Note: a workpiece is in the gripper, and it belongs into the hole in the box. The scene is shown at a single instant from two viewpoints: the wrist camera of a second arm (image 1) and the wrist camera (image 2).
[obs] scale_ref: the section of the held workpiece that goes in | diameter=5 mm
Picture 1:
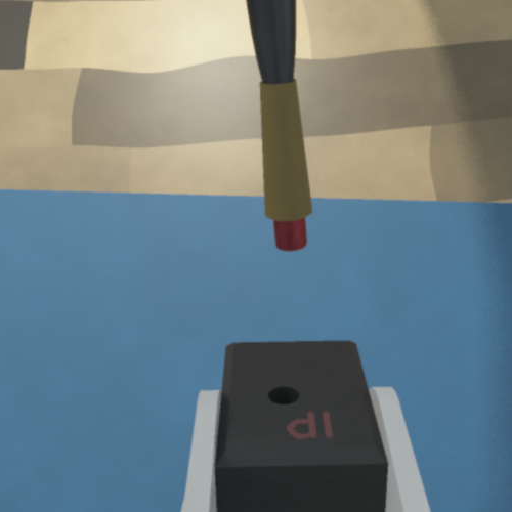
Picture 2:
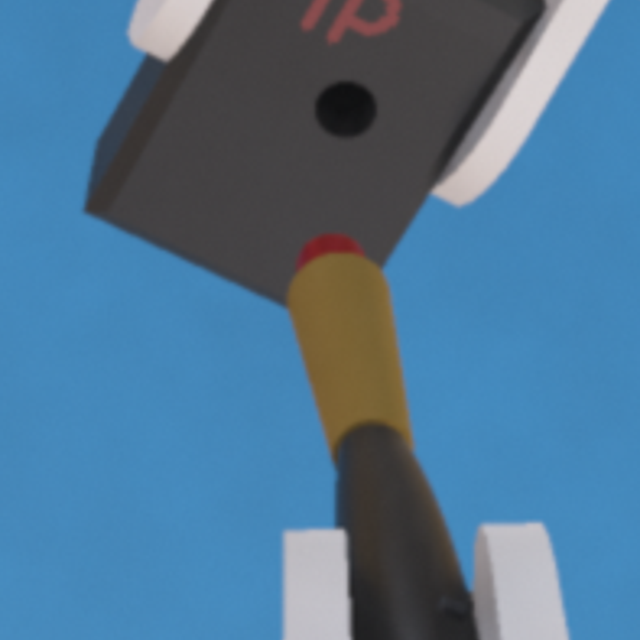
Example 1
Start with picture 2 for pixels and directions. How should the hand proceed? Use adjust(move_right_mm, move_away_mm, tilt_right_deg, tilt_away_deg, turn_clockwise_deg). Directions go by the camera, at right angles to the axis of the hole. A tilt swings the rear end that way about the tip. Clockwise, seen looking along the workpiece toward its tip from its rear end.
adjust(1.8, -0.4, -5, -1, 0)
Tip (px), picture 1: (291, 245)
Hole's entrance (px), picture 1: (283, 395)
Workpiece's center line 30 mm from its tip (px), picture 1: (274, 46)
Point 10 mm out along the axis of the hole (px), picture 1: (283, 342)
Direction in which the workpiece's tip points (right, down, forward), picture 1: [0.08, 0.92, 0.38]
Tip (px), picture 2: (330, 262)
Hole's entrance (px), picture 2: (345, 109)
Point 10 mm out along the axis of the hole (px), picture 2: (349, 160)
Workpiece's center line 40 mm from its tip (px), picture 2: (406, 601)
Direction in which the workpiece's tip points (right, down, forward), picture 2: [-0.11, -0.39, 0.92]
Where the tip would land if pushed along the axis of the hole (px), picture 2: (324, 114)
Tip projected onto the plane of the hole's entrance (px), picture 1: (291, 391)
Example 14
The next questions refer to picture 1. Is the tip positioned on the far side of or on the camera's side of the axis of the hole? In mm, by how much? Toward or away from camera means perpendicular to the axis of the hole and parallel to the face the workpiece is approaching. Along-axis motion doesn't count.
Far side, 1.3 mm
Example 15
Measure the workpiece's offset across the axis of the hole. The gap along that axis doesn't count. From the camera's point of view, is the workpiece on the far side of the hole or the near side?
The far side
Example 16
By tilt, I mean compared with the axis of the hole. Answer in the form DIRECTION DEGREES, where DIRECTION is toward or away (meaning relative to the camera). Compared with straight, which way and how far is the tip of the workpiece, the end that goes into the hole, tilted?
away 2
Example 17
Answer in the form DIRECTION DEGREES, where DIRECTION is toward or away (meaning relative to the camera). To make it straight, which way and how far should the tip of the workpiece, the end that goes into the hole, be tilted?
toward 2
